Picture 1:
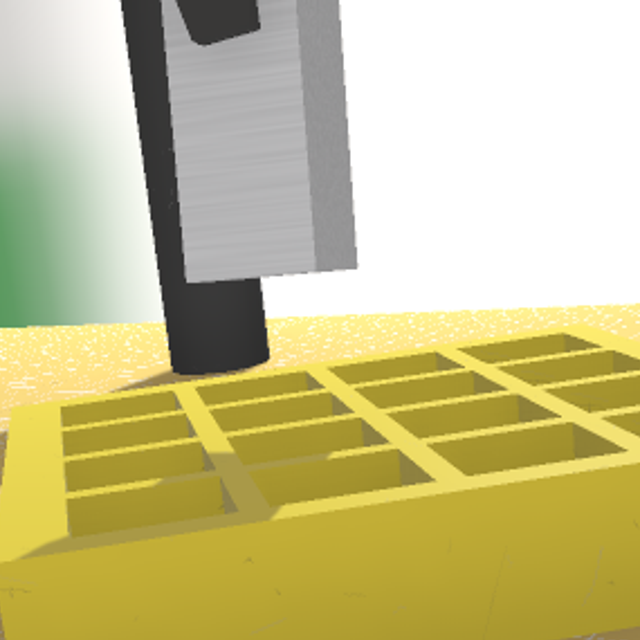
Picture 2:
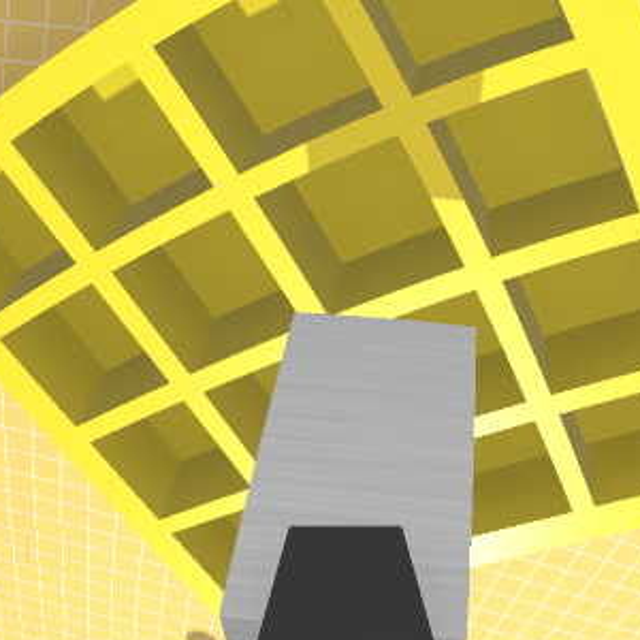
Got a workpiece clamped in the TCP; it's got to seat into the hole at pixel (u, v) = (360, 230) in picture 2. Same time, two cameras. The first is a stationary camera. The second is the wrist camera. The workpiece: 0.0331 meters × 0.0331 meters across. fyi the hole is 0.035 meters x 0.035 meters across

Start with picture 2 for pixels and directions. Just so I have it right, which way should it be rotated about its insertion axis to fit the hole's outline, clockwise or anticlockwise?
Anticlockwise

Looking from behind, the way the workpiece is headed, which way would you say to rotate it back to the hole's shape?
Counterclockwise.

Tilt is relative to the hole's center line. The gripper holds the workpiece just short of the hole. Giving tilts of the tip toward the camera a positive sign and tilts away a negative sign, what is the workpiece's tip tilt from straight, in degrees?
+6°

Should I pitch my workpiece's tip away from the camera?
Yes.

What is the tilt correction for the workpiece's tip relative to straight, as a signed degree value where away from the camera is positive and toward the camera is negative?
+6°

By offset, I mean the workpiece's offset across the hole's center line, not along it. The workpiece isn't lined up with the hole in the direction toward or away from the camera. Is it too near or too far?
Too far

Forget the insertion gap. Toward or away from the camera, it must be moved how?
Toward the camera

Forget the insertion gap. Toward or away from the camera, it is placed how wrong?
Too far away from the camera

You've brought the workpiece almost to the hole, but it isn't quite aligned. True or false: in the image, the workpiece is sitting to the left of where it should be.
False

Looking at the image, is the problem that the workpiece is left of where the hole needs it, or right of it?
It's right of it.
